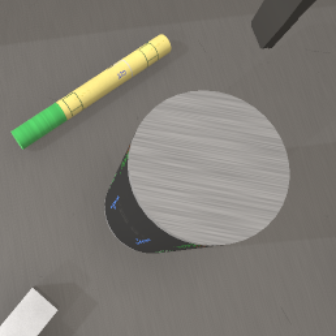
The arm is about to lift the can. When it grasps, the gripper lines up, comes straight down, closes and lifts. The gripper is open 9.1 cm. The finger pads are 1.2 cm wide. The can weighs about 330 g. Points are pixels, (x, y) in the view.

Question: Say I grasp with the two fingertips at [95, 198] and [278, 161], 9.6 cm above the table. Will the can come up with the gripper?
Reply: Yes.
